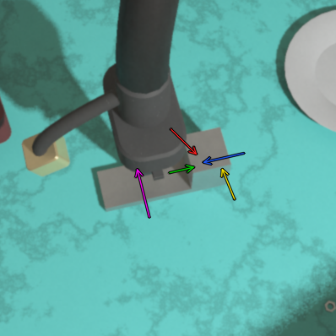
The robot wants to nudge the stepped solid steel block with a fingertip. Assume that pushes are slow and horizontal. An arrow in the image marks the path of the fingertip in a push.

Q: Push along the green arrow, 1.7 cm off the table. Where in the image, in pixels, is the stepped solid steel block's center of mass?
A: [186, 167]

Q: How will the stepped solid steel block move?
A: It slides along with almost no turn.
